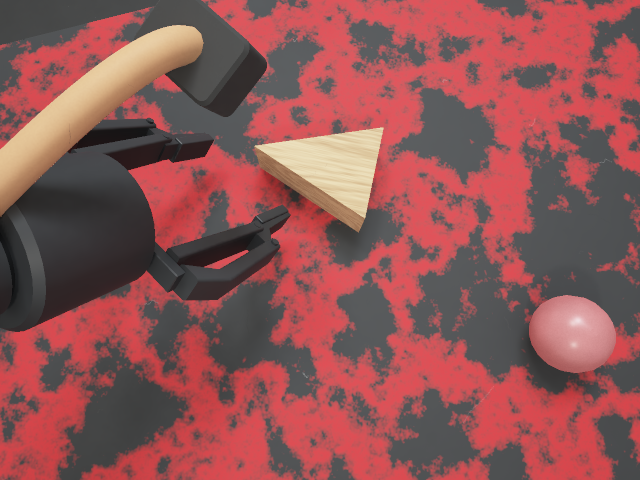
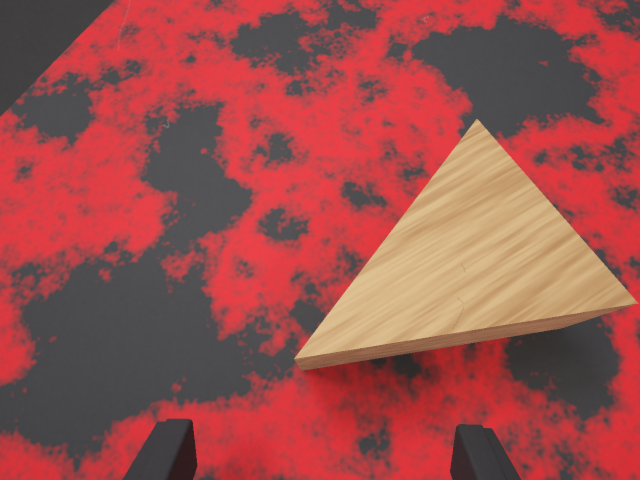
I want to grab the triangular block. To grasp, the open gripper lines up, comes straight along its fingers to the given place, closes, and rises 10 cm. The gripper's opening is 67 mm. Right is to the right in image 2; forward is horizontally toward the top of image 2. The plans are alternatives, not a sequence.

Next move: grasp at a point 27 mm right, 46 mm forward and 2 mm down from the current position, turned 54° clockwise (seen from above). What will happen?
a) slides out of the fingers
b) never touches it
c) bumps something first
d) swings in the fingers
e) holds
e

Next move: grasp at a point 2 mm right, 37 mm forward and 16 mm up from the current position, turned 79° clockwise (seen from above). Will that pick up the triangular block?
No.

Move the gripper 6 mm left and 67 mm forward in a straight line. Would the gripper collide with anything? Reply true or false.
true

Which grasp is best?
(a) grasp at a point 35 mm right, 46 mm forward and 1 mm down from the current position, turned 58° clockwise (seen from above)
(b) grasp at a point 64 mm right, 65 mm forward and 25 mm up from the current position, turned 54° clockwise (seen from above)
(a)

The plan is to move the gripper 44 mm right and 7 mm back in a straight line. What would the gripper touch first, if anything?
Nothing

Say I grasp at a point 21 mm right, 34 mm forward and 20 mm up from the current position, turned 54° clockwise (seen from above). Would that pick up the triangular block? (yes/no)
no

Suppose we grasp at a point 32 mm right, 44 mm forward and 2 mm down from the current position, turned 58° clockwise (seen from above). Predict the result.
It's held firmly, and lifts cleanly.

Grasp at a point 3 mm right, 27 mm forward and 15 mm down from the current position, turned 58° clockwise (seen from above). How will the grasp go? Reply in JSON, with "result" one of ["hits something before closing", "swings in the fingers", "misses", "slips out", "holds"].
{"result": "holds"}

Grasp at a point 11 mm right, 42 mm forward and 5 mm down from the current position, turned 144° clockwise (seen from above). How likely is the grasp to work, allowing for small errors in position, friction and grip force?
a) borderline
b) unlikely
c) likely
b

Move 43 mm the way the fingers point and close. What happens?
A finger hits the table on the way in.
